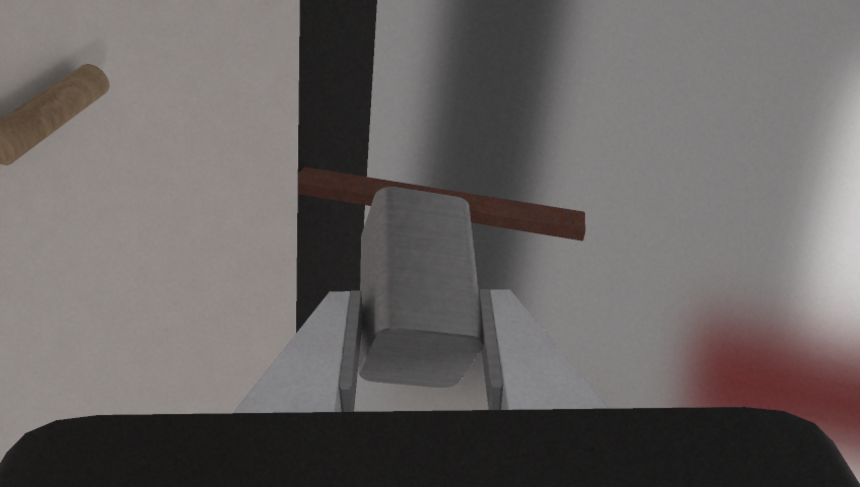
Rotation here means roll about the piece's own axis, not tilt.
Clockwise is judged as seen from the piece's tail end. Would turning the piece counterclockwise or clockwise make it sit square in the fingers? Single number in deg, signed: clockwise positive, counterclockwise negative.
-16

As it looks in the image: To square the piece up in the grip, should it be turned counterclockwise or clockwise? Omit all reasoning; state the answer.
Counterclockwise
